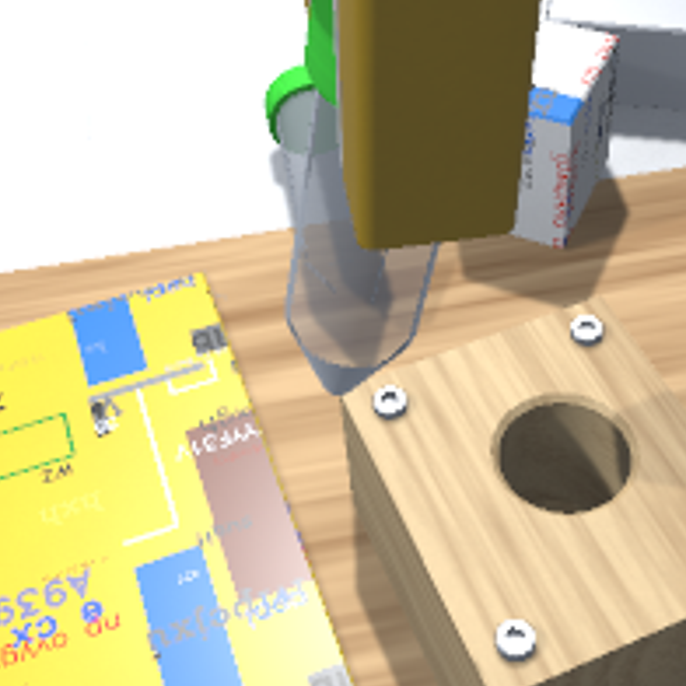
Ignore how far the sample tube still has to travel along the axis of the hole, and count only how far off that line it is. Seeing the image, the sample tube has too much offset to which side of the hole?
The left
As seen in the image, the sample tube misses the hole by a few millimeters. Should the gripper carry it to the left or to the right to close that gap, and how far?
To the right, 28.1 mm
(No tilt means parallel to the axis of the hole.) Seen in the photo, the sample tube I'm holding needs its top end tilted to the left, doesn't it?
Yes
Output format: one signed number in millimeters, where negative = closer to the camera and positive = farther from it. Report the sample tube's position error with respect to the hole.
-6.2
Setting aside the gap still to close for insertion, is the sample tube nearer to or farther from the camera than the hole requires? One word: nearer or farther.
nearer
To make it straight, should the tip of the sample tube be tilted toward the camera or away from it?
The tip should be tilted 3° toward the camera.
